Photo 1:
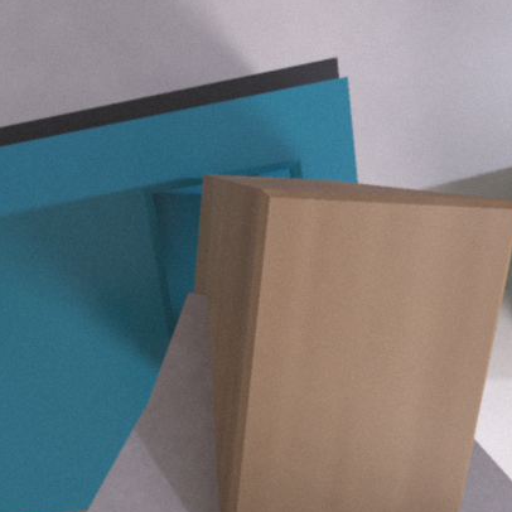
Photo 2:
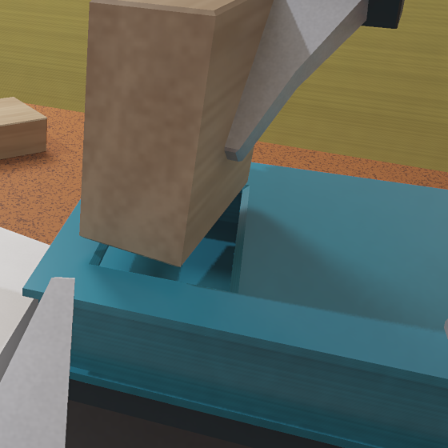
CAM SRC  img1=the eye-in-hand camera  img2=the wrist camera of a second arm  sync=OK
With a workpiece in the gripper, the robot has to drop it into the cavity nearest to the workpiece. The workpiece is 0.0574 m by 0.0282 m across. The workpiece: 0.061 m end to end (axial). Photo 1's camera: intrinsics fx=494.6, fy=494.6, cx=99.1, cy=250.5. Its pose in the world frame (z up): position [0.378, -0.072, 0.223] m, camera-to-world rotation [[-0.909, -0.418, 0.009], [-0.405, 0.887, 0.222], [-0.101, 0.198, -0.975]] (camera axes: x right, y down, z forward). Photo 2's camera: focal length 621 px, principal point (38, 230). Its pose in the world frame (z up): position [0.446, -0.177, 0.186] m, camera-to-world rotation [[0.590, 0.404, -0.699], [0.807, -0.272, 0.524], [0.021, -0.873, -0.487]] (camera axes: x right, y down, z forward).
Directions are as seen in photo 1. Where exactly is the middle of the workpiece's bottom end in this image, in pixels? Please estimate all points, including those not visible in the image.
(252, 296)

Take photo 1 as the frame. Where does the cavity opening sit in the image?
(238, 304)

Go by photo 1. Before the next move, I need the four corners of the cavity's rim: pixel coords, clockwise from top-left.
(152, 193), (292, 168), (321, 409), (191, 424)

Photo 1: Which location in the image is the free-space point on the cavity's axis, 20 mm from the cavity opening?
(255, 332)

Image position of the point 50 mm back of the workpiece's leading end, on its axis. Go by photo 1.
(325, 391)

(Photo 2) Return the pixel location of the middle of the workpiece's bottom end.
(169, 209)

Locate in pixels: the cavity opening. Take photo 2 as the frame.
(179, 219)

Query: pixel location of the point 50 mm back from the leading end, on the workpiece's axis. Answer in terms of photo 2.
(191, 31)

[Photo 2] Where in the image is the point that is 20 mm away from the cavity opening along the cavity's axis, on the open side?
(188, 156)

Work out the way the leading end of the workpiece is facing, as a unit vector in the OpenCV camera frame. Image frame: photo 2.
[0.00, 0.87, 0.50]

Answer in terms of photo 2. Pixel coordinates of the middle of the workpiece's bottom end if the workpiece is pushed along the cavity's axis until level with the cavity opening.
(168, 222)

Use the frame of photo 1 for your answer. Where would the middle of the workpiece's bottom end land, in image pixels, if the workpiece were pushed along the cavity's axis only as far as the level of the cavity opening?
(248, 291)

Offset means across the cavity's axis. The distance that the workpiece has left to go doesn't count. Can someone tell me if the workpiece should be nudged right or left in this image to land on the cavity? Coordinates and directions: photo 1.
It should be nudged left.

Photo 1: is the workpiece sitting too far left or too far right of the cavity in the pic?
too far right

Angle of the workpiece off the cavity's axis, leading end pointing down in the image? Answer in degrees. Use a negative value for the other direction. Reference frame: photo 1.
1.0

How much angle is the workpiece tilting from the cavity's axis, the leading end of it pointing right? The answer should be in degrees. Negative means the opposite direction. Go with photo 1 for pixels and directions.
-0.5

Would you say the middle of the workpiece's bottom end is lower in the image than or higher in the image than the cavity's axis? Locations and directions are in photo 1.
Higher

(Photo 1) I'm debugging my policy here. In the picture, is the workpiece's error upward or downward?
Upward

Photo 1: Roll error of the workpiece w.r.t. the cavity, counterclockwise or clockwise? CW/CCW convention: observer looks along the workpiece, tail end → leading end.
Clockwise

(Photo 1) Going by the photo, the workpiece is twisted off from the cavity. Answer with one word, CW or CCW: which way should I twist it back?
CCW

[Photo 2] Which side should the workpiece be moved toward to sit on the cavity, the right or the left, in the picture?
right

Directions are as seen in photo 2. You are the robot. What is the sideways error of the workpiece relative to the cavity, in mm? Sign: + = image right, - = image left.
-3.1 mm
